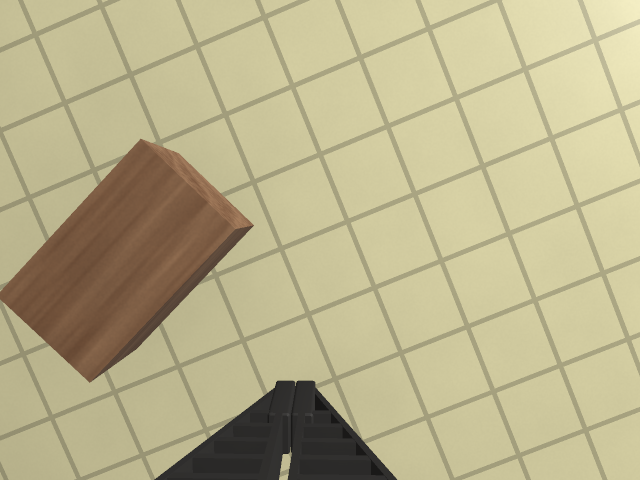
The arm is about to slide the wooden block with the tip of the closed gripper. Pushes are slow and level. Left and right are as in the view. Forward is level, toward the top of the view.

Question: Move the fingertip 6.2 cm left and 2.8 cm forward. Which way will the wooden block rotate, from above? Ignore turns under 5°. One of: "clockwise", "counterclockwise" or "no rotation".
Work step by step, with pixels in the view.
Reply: The push goes from (295, 397) to (95, 307).
In the view, it goes mostly left.
The center of mass is at (138, 256).
The push's line passes below the center of mass.
Pushing left, below the center of mass, turns it clockwise.
Answer: clockwise
